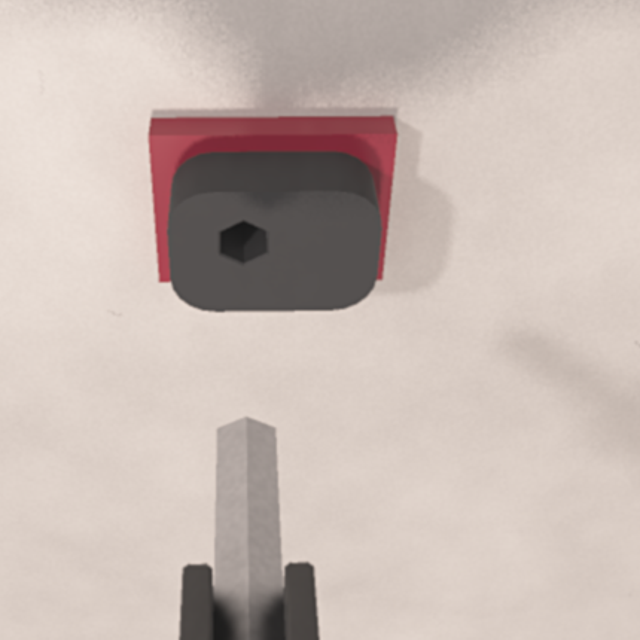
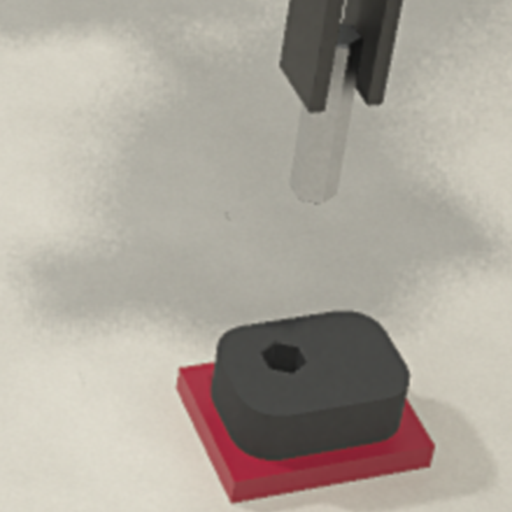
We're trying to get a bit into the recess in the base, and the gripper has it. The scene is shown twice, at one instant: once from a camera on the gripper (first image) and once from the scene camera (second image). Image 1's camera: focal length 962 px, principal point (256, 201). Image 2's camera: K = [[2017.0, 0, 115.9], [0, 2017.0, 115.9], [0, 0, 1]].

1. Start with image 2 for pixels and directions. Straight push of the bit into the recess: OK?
Yes. It's lined up and straight, so push it straight in.

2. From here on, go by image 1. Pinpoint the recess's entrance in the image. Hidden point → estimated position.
(243, 243)

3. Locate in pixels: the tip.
(246, 436)

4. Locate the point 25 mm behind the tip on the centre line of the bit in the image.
(248, 608)

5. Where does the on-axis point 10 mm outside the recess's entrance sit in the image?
(244, 282)

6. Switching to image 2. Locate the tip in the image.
(312, 191)

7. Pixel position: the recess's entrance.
(284, 356)

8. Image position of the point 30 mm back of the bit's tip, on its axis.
(334, 57)

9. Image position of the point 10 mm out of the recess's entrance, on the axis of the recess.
(290, 319)

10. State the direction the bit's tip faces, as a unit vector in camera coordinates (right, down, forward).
[-0.07, 0.81, 0.58]

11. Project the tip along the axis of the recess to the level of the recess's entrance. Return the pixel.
(284, 356)

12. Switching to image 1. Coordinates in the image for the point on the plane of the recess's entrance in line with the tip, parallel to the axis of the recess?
(243, 243)
